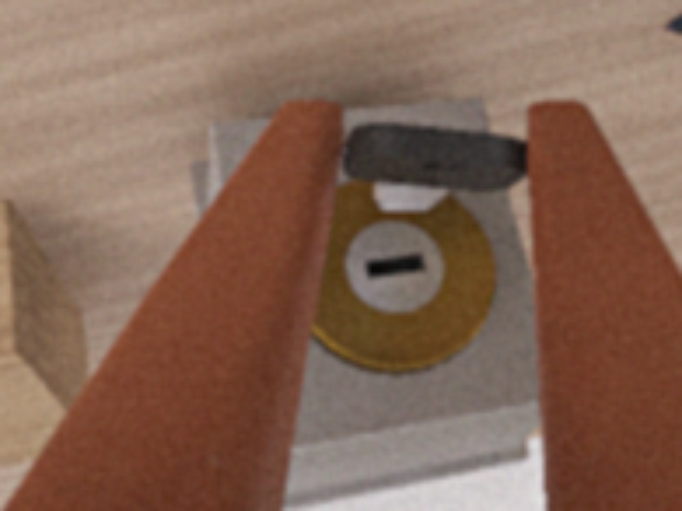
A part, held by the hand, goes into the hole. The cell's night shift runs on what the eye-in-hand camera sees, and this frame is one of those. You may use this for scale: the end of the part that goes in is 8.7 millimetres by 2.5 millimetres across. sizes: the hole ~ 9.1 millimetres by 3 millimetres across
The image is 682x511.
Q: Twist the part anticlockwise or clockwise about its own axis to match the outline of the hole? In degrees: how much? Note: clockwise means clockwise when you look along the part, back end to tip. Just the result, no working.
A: 14 deg anticlockwise
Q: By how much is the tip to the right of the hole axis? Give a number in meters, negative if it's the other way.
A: -0.0035
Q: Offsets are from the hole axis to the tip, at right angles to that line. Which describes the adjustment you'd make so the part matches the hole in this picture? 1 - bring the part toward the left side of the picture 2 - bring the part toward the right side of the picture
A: 2
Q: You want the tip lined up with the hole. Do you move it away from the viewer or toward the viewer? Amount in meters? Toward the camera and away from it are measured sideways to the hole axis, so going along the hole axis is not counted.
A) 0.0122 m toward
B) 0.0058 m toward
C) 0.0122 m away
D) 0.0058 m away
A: B
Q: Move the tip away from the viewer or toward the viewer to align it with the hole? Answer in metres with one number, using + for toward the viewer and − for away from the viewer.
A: 0.0058
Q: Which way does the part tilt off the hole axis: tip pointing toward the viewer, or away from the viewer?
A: away
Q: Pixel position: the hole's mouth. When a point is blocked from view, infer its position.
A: [395, 266]
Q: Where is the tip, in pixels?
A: [394, 201]
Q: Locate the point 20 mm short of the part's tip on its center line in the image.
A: [412, 182]
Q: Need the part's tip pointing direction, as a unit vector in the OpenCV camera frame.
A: [-0.20, 0.16, 0.97]
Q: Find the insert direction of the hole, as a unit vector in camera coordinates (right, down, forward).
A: [-0.23, 0.48, 0.85]
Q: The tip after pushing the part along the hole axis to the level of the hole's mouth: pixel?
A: [385, 225]
